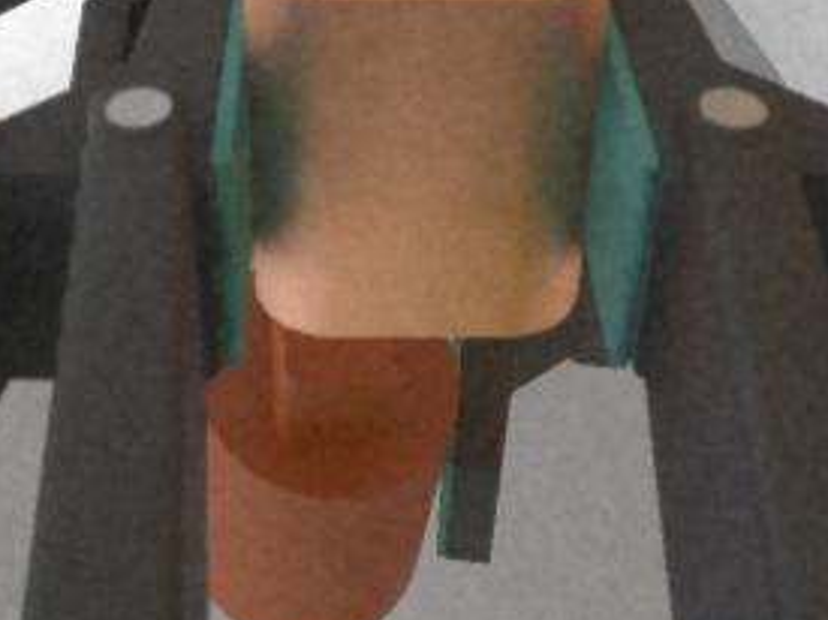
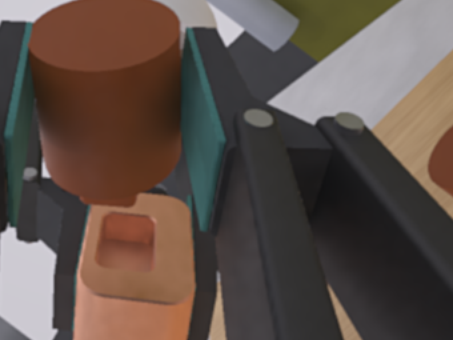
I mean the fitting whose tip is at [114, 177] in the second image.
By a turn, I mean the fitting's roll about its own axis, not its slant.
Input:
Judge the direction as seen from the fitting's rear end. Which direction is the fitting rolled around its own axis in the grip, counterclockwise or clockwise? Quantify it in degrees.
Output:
clockwise, 12°
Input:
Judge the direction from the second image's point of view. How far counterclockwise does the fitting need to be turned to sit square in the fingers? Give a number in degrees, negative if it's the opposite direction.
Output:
12
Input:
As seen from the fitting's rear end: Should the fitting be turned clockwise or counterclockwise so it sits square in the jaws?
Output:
counterclockwise
